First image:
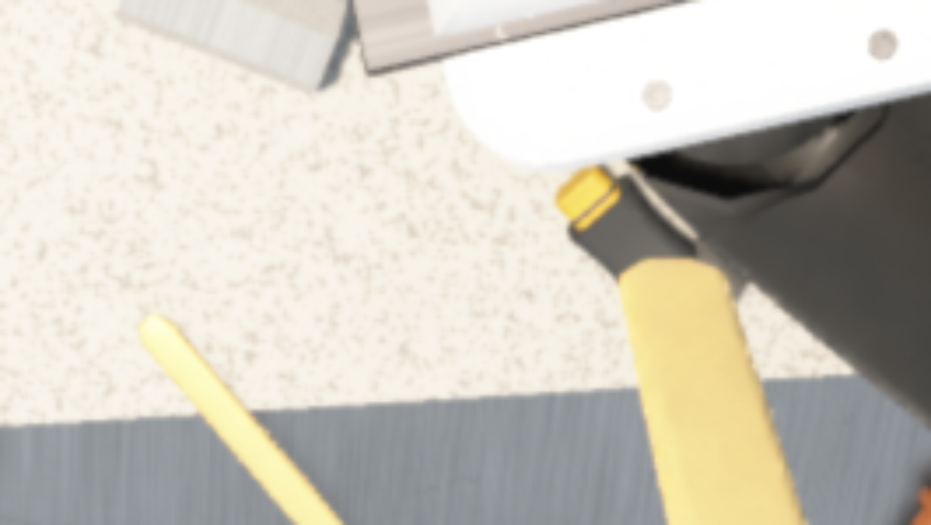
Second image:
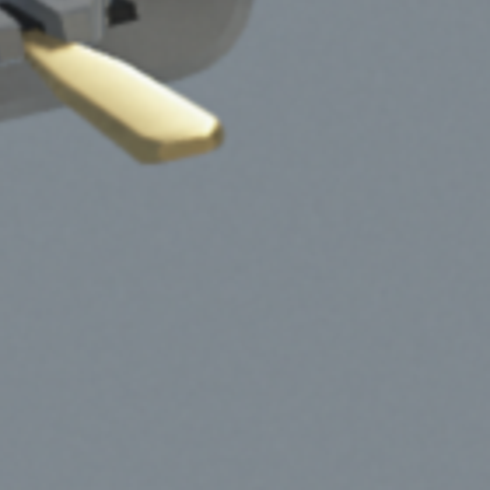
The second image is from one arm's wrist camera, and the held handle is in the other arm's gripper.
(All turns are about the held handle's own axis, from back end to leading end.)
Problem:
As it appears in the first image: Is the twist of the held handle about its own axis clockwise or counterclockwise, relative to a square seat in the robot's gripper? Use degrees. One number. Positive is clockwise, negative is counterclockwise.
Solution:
0.0
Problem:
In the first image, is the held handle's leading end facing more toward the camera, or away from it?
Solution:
away
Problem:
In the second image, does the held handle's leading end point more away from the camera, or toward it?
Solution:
toward
